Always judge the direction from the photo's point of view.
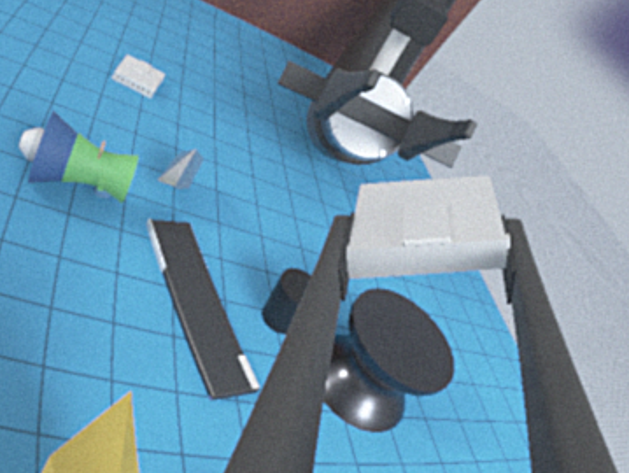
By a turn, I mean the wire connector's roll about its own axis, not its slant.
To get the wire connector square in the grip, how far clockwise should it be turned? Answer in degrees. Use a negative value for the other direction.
5
